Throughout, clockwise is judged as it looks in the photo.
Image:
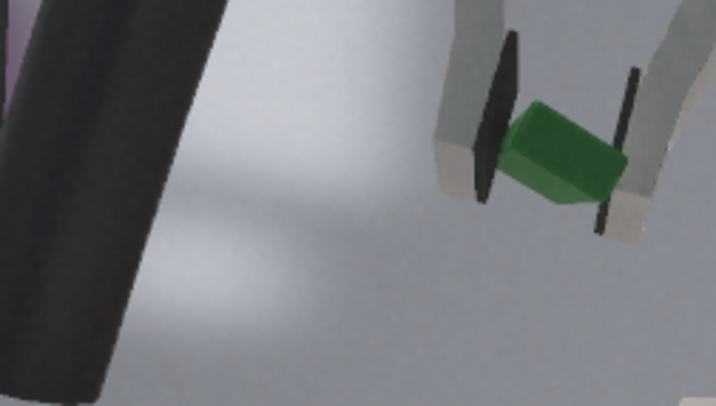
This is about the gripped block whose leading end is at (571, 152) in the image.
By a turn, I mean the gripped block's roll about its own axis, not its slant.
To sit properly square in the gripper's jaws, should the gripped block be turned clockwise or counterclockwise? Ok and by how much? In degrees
counterclockwise, 16°

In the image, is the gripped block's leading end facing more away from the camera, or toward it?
toward

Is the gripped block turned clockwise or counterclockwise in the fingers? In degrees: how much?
clockwise, 16°
